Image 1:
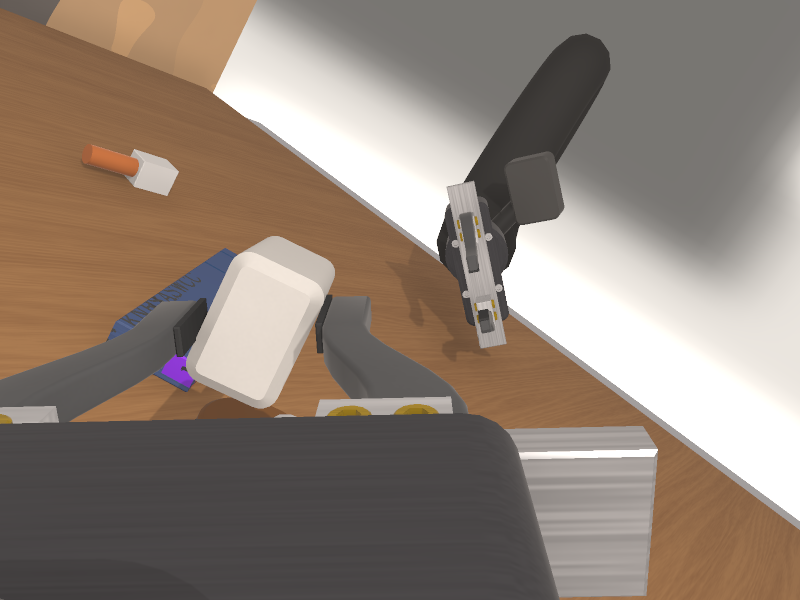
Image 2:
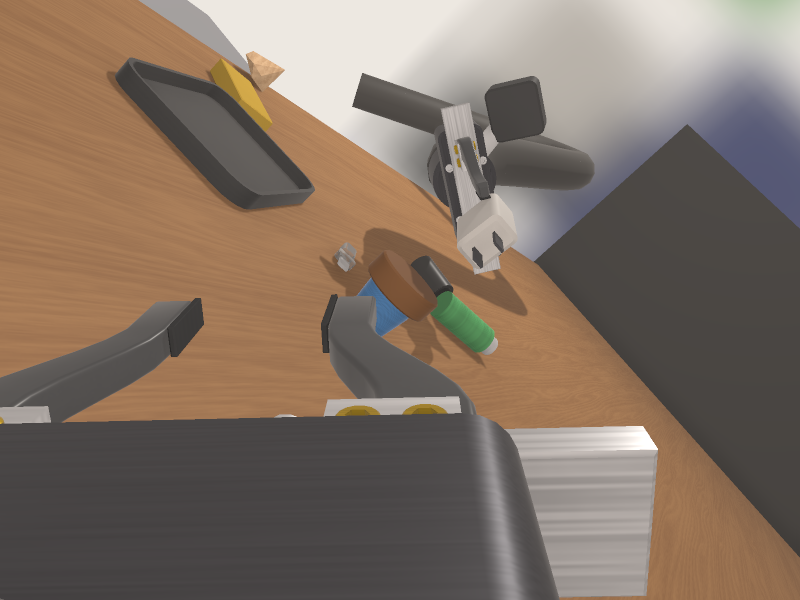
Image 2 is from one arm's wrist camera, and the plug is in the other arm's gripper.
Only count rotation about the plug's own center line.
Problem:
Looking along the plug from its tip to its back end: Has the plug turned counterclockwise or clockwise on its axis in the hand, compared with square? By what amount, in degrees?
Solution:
28.2° counterclockwise
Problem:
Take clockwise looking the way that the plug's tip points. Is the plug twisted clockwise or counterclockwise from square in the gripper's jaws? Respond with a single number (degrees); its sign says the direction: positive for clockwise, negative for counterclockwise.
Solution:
28.2
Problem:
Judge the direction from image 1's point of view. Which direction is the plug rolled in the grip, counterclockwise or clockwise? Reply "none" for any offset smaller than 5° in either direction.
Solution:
Clockwise
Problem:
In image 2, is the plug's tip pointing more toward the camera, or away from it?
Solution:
Toward
